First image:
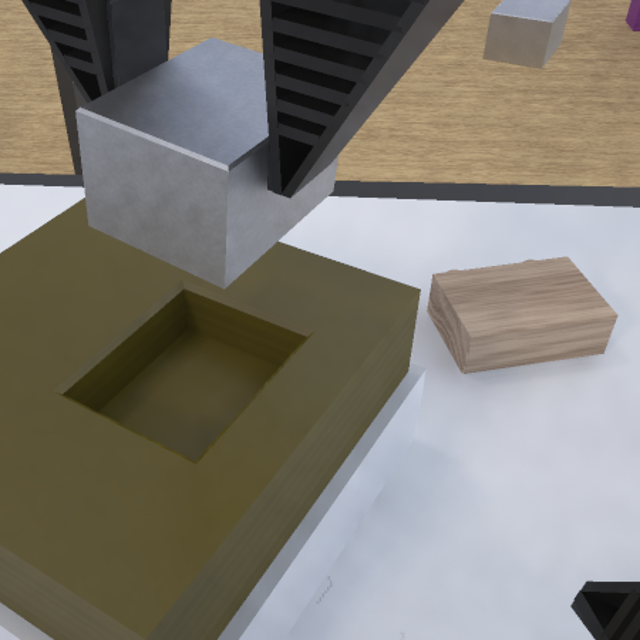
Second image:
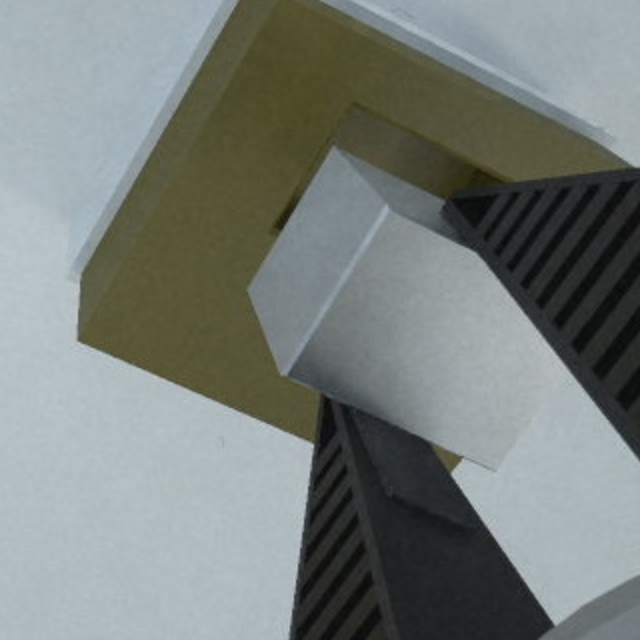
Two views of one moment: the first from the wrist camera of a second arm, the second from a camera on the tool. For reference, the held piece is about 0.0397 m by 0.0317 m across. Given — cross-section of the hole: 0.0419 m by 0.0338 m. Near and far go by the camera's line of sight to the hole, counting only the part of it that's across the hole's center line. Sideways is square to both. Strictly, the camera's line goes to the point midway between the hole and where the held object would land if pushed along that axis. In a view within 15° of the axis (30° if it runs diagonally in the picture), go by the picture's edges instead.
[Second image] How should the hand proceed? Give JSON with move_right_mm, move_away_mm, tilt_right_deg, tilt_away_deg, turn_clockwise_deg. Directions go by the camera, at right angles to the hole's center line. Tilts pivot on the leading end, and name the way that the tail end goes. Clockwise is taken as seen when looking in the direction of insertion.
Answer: {"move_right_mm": 8.1, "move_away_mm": 12.3, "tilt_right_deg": -4, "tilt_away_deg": 3, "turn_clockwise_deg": 0}
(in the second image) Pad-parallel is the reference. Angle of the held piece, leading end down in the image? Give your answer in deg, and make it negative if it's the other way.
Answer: 2
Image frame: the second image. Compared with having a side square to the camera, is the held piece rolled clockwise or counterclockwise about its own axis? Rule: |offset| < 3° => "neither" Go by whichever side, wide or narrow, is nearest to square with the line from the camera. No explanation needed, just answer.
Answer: Counterclockwise
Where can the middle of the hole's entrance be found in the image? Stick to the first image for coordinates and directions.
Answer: [188, 359]
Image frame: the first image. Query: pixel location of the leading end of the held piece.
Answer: [216, 210]
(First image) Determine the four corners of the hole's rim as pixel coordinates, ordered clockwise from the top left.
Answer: [61, 389], [183, 284], [307, 332], [194, 456]
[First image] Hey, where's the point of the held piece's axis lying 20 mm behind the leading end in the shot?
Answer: [218, 118]
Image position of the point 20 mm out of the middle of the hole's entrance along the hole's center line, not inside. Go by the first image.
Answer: [180, 284]
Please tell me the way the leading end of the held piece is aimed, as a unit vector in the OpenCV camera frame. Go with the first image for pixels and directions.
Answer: [-0.05, 0.72, 0.69]
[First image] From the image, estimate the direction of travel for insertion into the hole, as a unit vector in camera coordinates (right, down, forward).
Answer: [0.03, 0.75, 0.66]
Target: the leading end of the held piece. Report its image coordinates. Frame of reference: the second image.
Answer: [380, 261]
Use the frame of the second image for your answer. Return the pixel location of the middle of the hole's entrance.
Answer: [393, 209]
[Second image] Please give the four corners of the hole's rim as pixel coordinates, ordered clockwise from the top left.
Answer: [354, 108], [514, 187], [429, 302], [275, 230]
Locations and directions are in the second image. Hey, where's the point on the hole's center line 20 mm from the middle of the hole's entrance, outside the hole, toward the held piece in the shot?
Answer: [430, 261]
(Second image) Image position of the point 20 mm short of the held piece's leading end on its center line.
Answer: [430, 326]
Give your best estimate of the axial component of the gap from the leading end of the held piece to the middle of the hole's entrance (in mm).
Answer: 29 mm
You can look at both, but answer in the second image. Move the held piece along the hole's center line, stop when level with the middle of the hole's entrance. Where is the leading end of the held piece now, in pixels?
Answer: [334, 186]
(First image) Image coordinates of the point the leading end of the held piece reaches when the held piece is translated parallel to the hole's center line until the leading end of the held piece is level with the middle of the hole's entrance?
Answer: [222, 320]
